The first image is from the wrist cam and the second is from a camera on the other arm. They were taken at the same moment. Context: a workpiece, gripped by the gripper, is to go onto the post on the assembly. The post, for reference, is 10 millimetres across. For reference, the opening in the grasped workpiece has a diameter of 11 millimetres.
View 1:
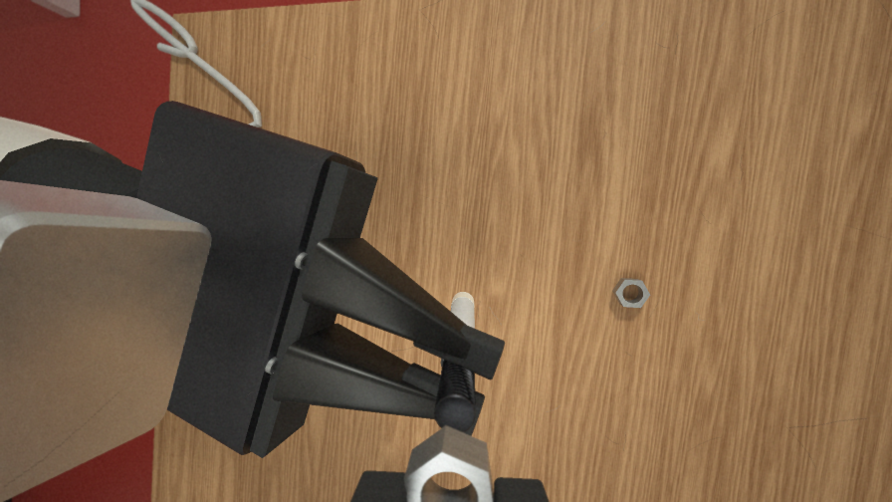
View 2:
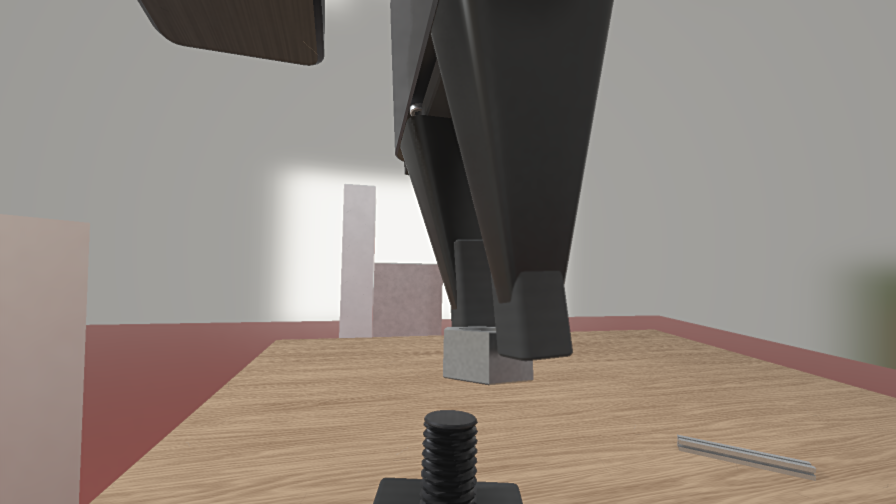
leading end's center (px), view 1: (452, 465)
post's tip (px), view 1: (454, 415)
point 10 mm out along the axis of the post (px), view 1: (452, 444)
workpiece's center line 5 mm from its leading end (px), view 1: (450, 484)
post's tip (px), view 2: (450, 416)
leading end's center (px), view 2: (486, 374)
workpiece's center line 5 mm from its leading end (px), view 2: (486, 347)
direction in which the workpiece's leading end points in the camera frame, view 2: [-0.02, 0.98, -0.18]
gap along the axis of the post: 7.2 mm
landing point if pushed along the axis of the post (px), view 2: (486, 415)
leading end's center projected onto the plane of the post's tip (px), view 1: (453, 442)
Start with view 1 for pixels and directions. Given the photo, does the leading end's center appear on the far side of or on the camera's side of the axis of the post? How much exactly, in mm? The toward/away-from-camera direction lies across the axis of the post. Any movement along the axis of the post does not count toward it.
far side, 6.9 mm
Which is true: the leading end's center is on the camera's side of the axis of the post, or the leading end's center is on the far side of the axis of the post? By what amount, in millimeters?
far side, 6.9 mm
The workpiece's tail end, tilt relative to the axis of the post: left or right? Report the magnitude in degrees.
left, 1 degree
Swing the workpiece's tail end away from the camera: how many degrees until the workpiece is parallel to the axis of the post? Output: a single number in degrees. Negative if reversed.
1
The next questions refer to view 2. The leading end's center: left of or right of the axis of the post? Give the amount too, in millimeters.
right, 6.5 mm
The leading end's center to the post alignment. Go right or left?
left
